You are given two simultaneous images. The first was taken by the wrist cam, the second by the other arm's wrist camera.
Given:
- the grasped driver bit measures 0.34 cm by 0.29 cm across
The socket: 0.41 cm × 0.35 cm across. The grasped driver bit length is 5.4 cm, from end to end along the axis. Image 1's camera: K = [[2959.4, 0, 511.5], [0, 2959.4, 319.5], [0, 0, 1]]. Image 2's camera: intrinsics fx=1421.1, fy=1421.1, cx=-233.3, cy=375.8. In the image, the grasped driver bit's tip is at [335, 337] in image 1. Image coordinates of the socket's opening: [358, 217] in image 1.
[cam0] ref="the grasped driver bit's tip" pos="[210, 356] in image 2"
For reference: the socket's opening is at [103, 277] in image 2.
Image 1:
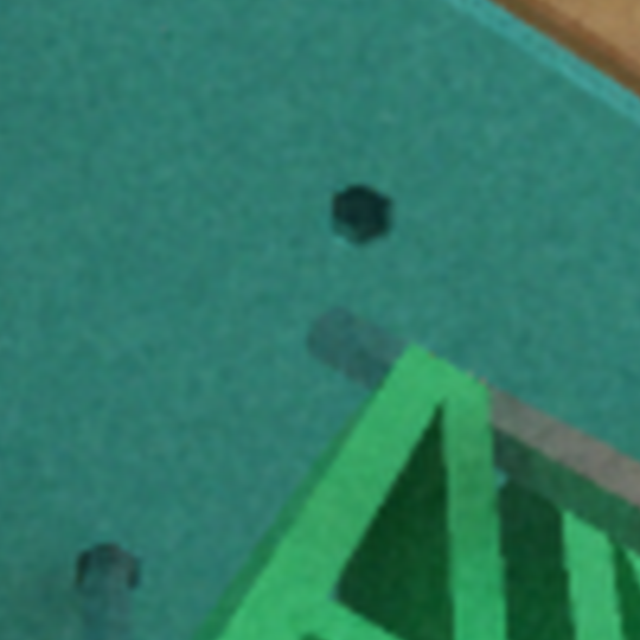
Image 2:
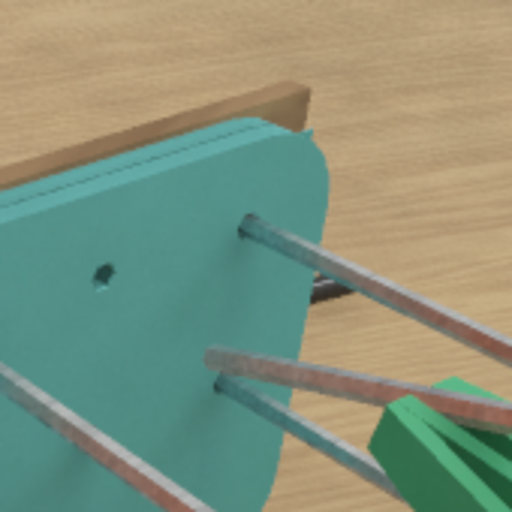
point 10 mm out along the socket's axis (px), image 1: [370, 277]
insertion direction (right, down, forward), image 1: [-0.11, -0.38, 0.92]
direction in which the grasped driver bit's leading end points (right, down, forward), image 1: [-0.29, -0.12, 0.95]
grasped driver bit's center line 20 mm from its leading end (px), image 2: [339, 383]
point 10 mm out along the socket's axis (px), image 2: [153, 305]
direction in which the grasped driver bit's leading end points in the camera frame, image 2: [-0.48, -0.17, 0.86]
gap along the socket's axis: 24.1 mm
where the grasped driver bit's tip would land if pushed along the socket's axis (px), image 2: [84, 282]
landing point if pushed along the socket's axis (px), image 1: [311, 182]
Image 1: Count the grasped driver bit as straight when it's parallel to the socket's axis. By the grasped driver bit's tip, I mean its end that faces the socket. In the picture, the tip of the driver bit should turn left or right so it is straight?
right
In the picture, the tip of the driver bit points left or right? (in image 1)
left
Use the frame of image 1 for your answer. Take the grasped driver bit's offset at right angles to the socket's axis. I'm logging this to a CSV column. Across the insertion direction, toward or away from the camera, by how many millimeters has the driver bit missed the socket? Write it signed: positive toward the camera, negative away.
2.7
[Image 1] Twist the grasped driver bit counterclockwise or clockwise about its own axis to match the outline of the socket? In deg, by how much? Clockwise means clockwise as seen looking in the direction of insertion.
Hard to tell from this view: somewhere between 12° clockwise and 17° counterclockwise. A closer look or another angle would help.
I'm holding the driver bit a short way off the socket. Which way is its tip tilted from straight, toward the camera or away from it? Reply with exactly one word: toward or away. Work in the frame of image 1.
away
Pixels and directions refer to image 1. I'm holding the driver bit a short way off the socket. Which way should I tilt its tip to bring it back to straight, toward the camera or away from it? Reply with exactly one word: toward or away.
toward
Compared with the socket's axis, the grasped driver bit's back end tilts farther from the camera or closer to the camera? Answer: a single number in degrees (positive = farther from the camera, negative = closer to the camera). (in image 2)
-11
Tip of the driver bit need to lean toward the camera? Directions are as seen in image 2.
Yes
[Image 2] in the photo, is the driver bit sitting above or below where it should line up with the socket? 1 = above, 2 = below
2
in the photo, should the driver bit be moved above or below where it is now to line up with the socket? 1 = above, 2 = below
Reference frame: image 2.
1
